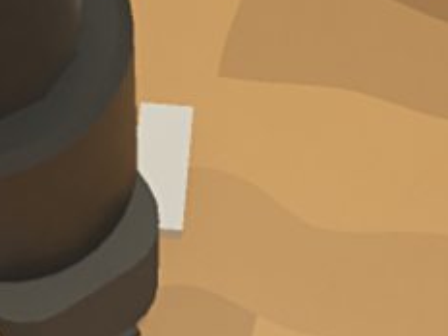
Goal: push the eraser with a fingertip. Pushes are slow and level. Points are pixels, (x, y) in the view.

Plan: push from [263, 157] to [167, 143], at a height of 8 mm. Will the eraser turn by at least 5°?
Yes.

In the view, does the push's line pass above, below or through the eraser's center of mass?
Above it

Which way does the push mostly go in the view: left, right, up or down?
left
